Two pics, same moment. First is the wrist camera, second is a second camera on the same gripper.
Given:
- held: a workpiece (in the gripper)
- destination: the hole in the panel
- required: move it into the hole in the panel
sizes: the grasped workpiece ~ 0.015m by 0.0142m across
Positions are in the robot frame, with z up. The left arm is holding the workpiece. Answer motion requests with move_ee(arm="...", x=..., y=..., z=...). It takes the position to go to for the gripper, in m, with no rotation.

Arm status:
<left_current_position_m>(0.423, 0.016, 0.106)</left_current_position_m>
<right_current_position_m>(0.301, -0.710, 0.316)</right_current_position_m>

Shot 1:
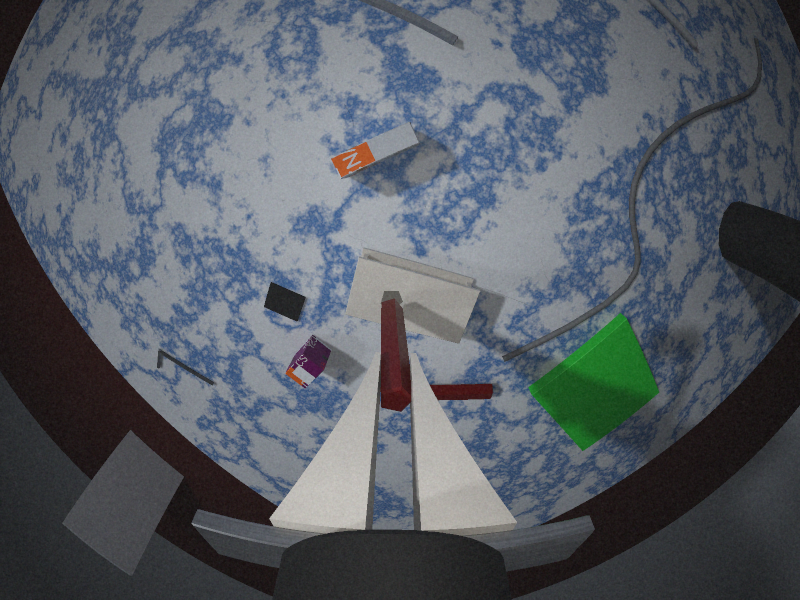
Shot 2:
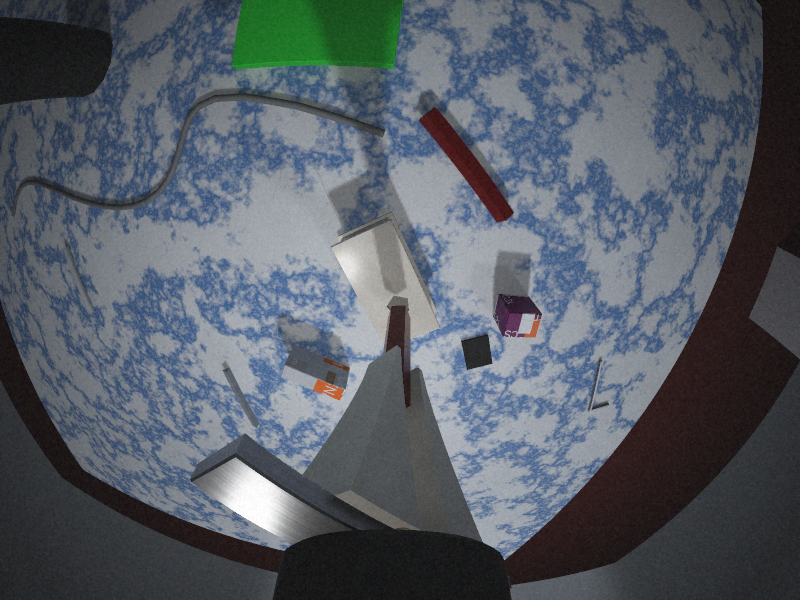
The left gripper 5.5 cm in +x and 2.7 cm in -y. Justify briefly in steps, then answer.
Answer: Now at (0.423, 0.016, 0.106)
Move by (0.055, -0.027, 0.000)
x: 0.423 + 0.055 = 0.478
y: 0.016 - 0.027 = -0.011
z: 0.106 + 0.000 = 0.106
=> move_ee(arm="left", x=0.478, y=-0.011, z=0.106)
